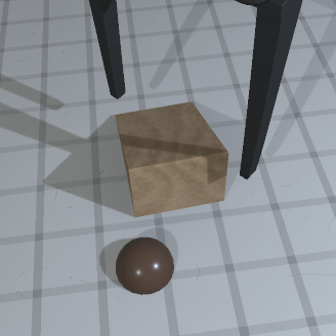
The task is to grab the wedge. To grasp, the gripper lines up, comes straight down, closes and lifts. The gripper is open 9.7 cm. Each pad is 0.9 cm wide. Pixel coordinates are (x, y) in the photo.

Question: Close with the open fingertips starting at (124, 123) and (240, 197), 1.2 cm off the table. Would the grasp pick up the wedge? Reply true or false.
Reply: false
